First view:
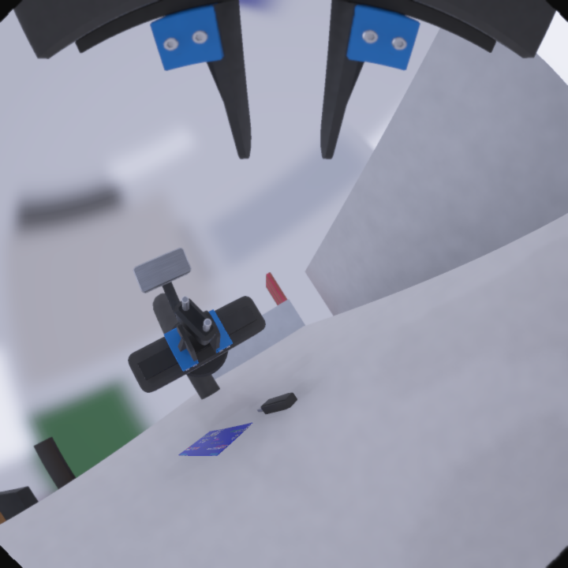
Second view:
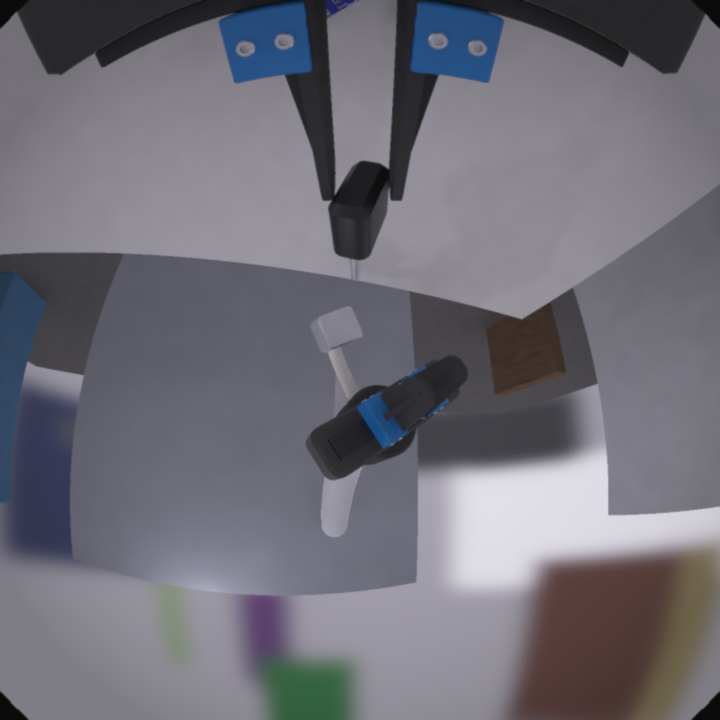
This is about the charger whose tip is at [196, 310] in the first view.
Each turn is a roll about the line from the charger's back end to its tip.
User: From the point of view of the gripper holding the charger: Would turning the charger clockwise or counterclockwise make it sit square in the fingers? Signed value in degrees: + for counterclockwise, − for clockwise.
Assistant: 17.2
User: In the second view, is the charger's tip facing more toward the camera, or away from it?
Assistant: away
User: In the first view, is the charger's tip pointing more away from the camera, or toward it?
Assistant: toward
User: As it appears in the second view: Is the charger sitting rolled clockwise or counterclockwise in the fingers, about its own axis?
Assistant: clockwise
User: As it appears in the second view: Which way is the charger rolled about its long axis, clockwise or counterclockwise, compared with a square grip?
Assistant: clockwise
